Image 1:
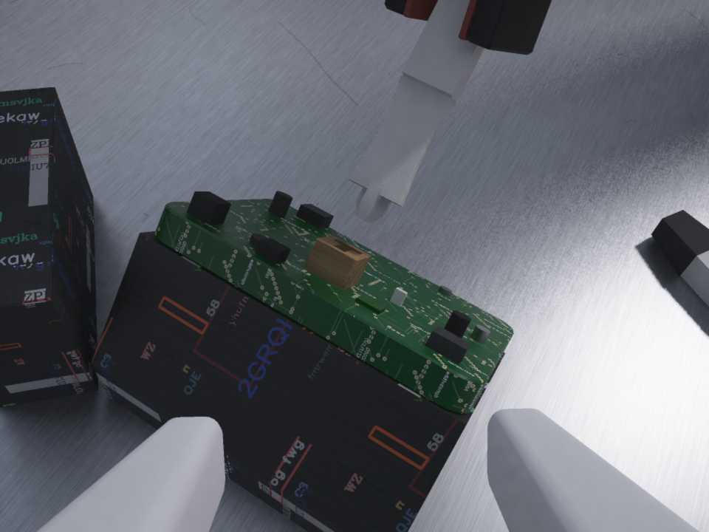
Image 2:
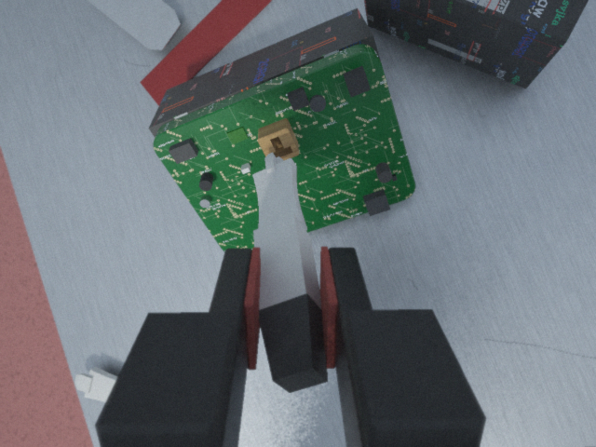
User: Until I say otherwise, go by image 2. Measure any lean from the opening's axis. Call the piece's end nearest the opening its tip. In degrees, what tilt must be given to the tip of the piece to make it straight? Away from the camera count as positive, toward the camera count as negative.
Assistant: +10°

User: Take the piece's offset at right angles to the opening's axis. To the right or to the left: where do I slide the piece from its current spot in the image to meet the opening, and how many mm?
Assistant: To the right, 2.3 mm

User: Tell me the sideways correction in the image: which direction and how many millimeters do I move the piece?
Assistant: Right, 2.3 mm

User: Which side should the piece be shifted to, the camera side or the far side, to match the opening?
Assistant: The far side, 1.0 mm.

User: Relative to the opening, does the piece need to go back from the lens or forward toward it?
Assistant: Back from the lens, 1.0 mm.

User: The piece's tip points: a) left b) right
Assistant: a
